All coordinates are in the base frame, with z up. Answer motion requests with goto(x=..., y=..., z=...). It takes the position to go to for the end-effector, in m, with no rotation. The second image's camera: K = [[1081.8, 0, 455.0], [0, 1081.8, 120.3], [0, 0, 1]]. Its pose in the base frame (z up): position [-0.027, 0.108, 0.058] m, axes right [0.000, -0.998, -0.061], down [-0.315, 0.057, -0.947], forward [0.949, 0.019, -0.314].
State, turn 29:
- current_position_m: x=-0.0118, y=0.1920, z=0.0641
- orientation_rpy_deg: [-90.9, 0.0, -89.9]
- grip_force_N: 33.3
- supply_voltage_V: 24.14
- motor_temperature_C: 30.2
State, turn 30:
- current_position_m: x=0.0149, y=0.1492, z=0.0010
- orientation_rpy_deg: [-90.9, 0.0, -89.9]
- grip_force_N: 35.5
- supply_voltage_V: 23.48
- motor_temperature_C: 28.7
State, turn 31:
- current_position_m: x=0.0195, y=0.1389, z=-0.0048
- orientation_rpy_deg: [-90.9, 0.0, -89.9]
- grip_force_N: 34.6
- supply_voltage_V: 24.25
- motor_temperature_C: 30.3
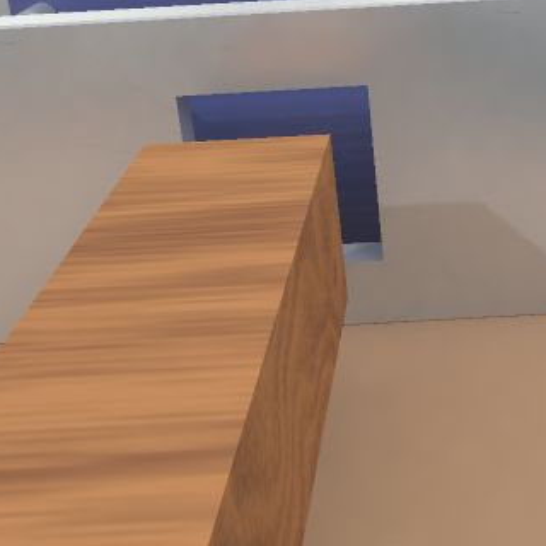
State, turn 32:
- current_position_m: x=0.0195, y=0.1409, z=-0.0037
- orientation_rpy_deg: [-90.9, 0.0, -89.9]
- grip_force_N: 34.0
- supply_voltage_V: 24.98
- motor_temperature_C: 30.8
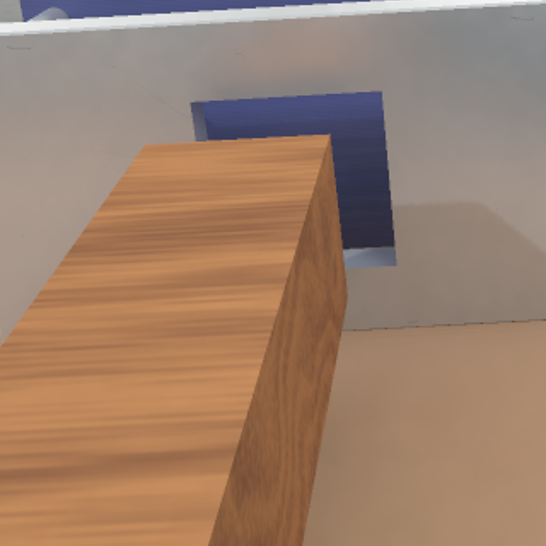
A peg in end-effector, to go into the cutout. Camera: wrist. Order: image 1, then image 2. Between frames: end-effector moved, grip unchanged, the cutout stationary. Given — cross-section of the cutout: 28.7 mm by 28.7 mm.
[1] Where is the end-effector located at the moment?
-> x=0.0195, y=0.1409, z=-0.0037
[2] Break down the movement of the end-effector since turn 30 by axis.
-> x=0.0046, y=-0.0083, z=-0.0047
